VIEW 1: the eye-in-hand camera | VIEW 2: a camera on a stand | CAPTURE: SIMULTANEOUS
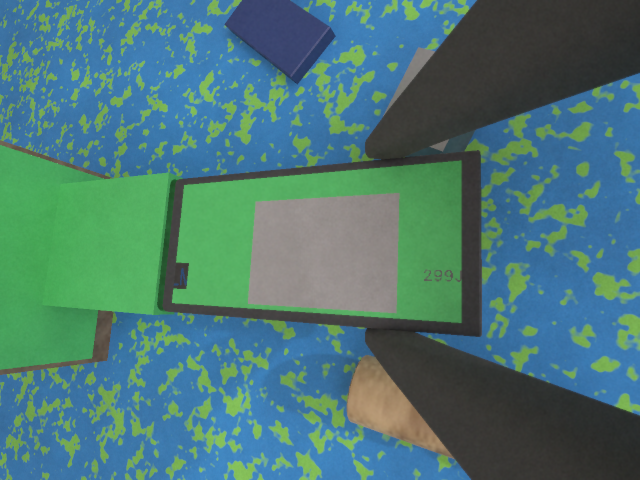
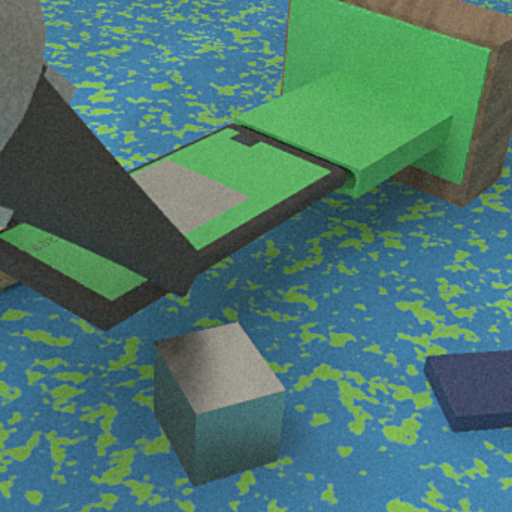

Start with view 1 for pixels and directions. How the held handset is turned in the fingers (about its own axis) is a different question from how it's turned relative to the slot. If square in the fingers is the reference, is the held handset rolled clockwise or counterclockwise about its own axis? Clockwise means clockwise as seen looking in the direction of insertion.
Clockwise

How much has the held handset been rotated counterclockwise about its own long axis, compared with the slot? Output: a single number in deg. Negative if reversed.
0

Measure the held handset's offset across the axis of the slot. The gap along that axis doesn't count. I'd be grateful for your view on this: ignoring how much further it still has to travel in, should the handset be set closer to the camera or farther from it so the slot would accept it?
farther

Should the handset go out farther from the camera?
Yes

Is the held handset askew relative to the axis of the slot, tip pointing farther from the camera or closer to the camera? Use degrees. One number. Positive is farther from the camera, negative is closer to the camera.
0

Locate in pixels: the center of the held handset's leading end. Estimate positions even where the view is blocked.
(175, 244)

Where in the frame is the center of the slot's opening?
(171, 243)

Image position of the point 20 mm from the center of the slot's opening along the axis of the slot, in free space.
(210, 243)

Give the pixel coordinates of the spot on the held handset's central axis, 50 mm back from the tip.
(284, 243)

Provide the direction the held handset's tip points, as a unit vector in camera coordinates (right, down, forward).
[-0.91, 0.01, 0.41]

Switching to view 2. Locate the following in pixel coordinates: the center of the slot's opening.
(293, 156)

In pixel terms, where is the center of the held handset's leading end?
(285, 153)

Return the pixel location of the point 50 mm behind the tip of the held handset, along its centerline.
(193, 202)

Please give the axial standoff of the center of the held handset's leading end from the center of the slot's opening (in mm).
4.5 mm

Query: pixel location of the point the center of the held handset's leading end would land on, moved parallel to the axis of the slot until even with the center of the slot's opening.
(293, 149)

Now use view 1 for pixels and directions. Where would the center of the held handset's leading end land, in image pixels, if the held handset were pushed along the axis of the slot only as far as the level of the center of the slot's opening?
(166, 244)
